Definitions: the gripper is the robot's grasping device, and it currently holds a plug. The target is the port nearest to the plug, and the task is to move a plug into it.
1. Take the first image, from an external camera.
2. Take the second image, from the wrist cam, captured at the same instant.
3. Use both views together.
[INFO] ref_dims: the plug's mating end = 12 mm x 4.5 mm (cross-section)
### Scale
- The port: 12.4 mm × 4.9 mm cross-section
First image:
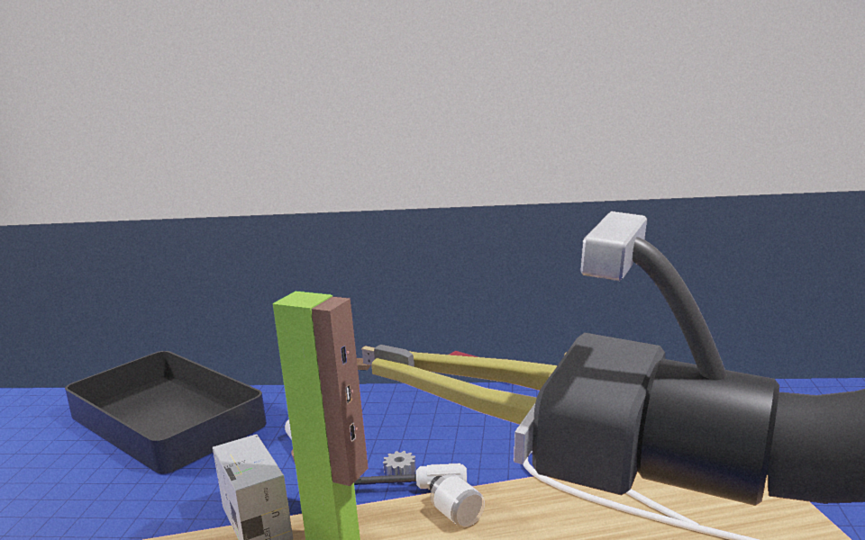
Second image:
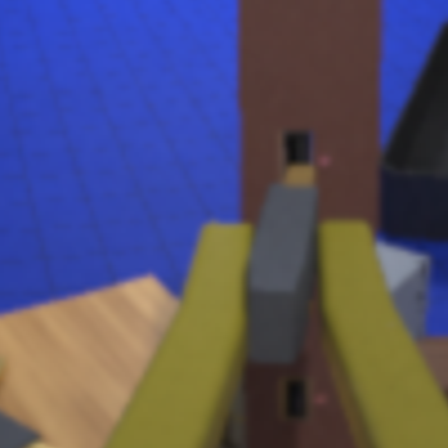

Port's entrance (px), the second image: (296, 160)
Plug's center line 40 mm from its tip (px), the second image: (271, 325)
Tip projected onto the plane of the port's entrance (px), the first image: (344, 352)
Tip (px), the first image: (364, 354)
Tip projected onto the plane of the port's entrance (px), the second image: (301, 151)
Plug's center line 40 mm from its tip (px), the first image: (410, 364)
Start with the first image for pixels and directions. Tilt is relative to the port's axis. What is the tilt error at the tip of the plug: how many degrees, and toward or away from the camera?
5° away from the camera
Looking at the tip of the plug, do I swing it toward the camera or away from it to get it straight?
Toward
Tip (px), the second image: (301, 193)
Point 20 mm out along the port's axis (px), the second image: (296, 211)
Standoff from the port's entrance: 16.8 mm
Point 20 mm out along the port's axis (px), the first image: (367, 358)
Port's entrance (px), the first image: (343, 355)
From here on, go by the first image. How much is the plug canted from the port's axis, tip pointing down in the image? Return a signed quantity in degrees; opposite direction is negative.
-3
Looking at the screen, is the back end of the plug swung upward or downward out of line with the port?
downward
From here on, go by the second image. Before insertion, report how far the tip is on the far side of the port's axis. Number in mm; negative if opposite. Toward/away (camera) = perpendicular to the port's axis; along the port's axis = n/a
-2.1
